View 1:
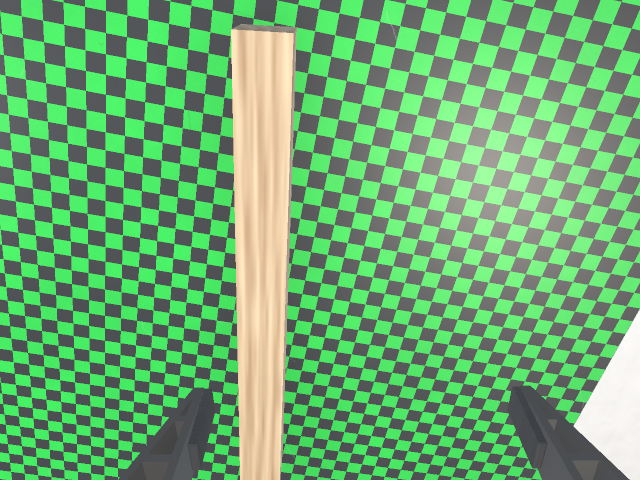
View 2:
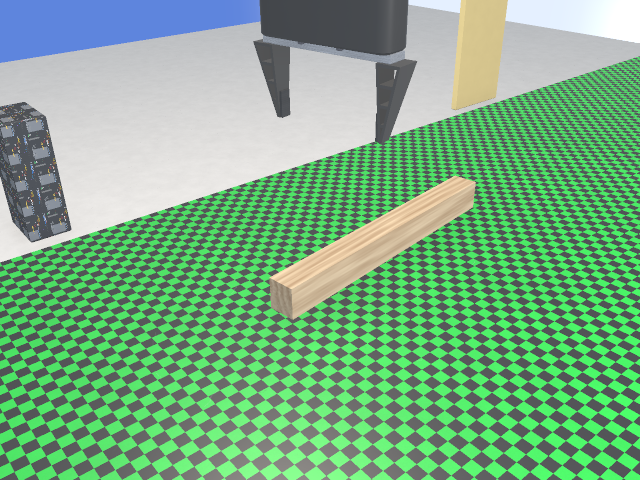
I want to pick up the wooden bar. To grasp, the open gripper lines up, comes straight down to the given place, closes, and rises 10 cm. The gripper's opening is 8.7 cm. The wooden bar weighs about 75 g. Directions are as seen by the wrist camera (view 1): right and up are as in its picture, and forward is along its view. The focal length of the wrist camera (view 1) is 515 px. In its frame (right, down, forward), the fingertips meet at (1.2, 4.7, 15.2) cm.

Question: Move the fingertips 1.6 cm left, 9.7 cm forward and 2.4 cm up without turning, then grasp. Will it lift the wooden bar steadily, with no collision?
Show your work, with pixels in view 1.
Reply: Open fingertips: (222, 288) and (402, 287)
Their height above the table: 0.4 cm
Way in: clear.
The fingers overlap it by 2.1 cm from their tips.
Width at the pads: 2.1 cm
Once gripped, the pads press on it head-on.
Weight: about 75 g
Center of mass: (263, 295), 0.1 cm horizontally from the middle of where it's gripped
The pads can hold that.
Answer: Yes

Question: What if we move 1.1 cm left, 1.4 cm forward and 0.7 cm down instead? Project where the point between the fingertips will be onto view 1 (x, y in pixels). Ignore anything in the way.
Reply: (322, 407)

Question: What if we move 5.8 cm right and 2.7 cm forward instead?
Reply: (522, 374)
